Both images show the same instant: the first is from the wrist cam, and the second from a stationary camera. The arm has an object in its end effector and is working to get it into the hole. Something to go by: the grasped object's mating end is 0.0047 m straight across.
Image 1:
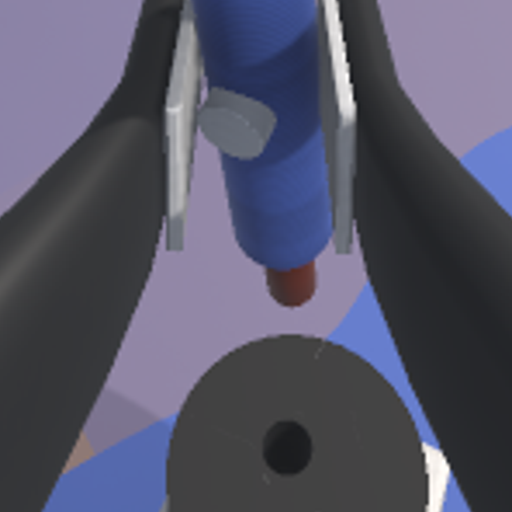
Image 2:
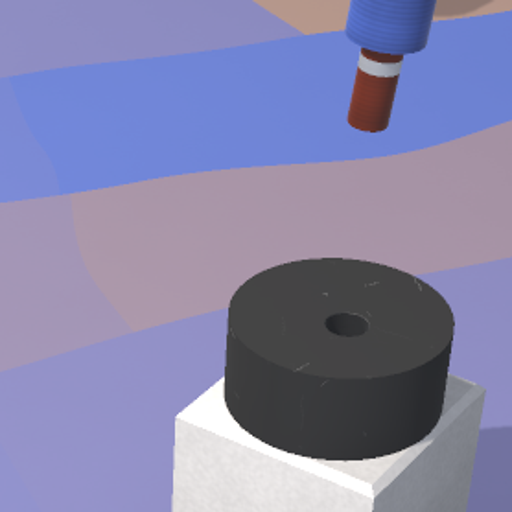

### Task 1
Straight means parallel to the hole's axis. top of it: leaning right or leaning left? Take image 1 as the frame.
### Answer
left

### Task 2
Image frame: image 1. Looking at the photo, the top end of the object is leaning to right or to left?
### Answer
left

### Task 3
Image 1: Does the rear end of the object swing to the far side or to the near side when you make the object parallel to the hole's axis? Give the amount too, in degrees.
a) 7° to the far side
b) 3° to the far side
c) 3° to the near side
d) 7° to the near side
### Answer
b

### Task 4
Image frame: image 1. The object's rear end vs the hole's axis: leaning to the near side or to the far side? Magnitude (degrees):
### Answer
3° to the near side

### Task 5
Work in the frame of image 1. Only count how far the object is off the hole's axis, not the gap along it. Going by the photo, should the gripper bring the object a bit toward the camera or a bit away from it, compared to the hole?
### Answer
A bit toward the camera, 1.2 mm.

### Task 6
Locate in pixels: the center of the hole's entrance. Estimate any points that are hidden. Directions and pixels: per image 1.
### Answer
(286, 447)

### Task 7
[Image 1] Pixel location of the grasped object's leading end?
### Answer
(292, 283)

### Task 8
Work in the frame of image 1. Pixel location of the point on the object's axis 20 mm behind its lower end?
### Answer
(273, 148)

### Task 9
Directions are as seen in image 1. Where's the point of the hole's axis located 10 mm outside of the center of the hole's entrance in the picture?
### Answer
(288, 396)

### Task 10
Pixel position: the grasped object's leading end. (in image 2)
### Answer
(367, 123)

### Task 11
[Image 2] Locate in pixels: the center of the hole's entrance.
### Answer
(347, 324)

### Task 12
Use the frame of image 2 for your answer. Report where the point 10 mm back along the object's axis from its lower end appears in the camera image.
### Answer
(385, 37)

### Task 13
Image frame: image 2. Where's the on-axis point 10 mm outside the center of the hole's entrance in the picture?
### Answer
(354, 252)

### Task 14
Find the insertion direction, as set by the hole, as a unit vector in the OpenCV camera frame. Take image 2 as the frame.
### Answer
[0.01, 0.77, 0.64]

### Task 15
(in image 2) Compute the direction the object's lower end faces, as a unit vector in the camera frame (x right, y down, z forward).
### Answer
[-0.09, 0.78, 0.62]

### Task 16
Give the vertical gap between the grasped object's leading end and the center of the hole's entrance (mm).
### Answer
27.1

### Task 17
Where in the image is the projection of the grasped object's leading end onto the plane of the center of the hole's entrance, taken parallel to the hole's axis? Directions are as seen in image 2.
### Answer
(345, 329)

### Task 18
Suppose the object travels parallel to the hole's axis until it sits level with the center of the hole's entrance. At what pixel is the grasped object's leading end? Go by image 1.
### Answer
(286, 435)

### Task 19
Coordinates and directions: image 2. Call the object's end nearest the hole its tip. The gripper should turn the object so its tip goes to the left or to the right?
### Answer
So the tip goes to the right.

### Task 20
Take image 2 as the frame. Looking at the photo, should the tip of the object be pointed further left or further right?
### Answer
It should be pointed further right.
